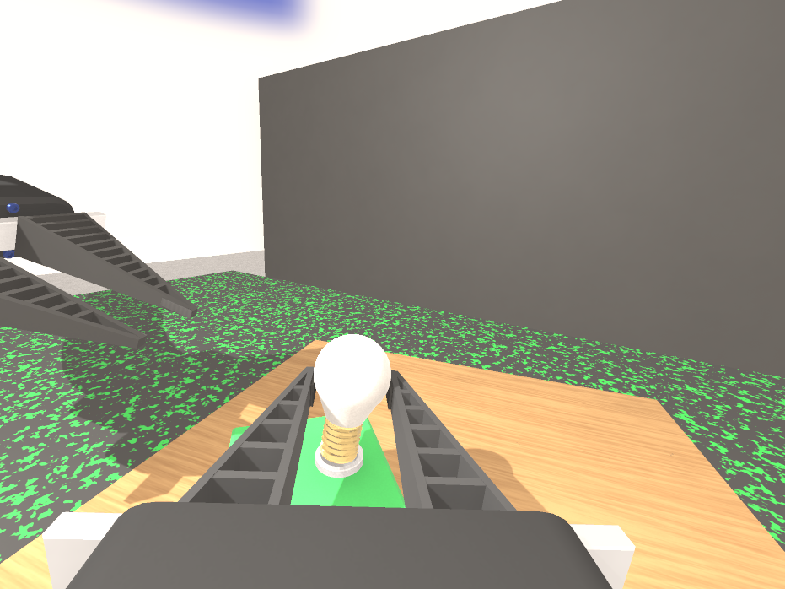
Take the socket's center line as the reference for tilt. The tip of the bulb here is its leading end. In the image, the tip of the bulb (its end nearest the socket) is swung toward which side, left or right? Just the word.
left

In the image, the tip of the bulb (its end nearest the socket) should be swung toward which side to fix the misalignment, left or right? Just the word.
right

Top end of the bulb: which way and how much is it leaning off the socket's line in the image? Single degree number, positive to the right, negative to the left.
9°

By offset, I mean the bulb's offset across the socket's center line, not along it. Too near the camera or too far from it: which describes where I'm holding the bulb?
Too near the camera.

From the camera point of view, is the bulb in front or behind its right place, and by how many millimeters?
In front, 9.0 mm

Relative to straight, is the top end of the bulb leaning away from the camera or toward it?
It leans 3 degrees away from the camera.

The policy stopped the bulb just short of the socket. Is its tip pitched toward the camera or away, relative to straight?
Its tip is pitched toward the camera.
